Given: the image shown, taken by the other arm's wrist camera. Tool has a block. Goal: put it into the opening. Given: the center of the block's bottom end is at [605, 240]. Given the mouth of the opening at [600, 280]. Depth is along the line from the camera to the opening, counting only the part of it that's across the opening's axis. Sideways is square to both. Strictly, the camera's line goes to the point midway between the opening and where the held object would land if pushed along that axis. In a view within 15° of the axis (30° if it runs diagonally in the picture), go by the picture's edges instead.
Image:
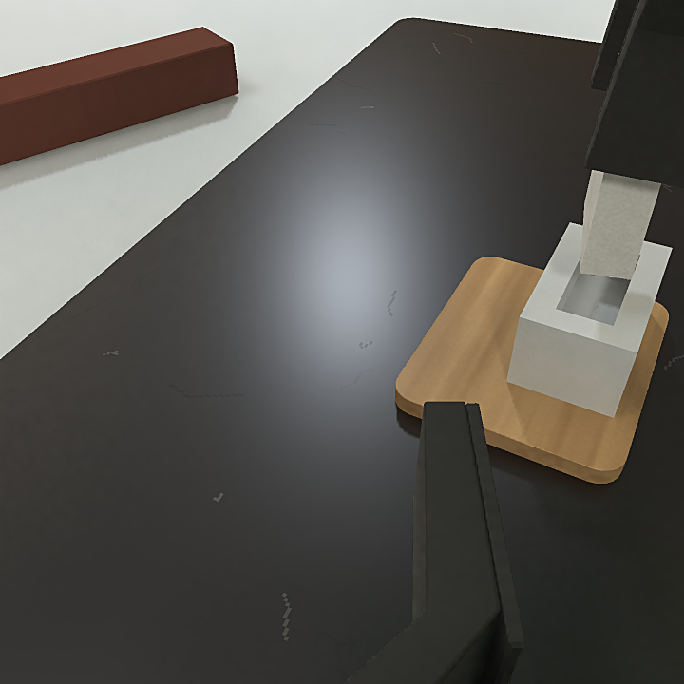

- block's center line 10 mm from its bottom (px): [616, 202]
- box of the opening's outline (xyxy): [555, 241, 640, 325]
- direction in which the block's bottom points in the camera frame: [0.04, 0.72, 0.70]
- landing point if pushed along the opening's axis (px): [594, 280]

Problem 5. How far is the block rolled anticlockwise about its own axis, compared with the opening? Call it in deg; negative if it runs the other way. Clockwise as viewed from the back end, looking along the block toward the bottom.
12

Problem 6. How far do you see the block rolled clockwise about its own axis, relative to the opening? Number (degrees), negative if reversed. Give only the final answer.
-12

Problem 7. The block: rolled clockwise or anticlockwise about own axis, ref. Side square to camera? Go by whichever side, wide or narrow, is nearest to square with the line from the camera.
anticlockwise

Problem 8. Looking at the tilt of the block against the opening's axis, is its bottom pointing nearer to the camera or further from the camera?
further

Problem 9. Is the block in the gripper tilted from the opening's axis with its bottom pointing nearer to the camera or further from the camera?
further
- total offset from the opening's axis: 1.2 mm
